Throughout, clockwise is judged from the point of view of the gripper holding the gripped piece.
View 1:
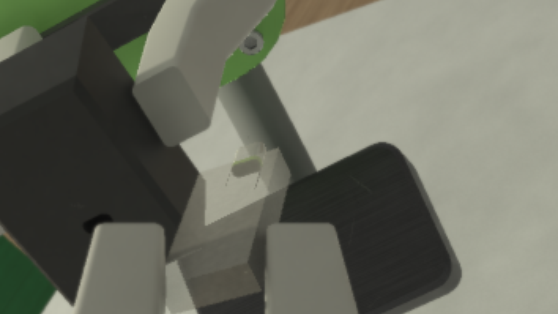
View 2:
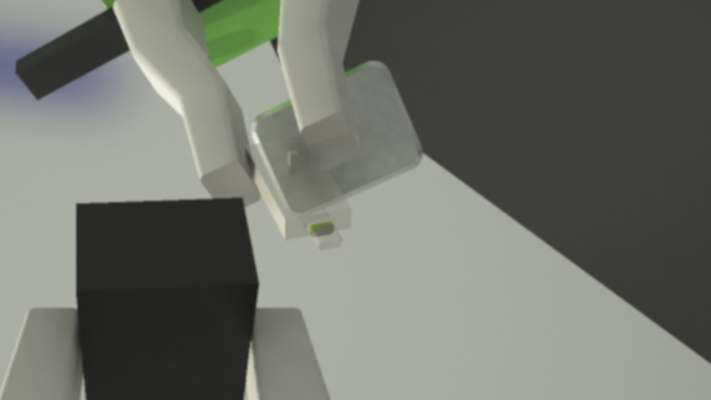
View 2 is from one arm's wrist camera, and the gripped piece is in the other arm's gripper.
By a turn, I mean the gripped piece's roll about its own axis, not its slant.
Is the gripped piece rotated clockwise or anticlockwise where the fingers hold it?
anticlockwise
